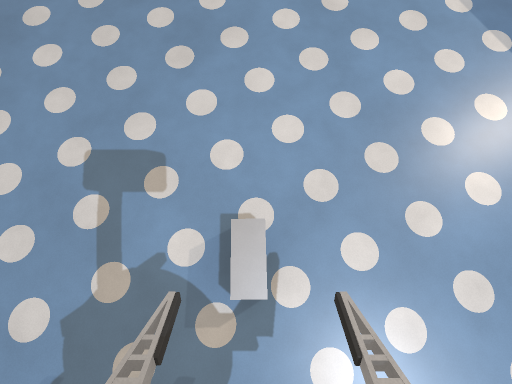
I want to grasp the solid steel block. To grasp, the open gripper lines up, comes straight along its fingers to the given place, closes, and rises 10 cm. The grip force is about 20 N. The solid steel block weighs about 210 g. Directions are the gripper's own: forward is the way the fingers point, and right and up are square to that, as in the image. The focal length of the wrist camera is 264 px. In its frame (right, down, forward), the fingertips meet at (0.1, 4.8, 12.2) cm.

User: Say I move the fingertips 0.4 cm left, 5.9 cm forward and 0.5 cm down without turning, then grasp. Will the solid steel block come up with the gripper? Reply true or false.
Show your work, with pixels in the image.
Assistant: Open fingertips: (198, 231) and (304, 231)
Their height above the table: 1.8 cm
Way in: clear.
The fingers overlap it by 1.2 cm from their tips.
Width at the pads: 2.1 cm
Once gripped, the pads press on it head-on.
Weight: about 210 g
Center of mass: (249, 258)
The pads can hold that.
Answer: true

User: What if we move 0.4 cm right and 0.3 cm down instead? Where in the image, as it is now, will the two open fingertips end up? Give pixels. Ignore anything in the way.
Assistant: (190, 300) and (342, 300)

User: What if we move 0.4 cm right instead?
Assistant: (189, 295) and (343, 296)

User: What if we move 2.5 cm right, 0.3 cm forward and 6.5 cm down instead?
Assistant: (239, 371) and (361, 371)

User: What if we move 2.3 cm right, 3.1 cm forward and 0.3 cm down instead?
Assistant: (236, 256) and (360, 256)

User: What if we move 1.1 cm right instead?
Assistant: (205, 296) and (359, 296)

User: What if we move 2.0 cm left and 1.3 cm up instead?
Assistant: (131, 275) and (292, 275)

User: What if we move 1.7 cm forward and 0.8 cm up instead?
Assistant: (187, 258) and (327, 258)
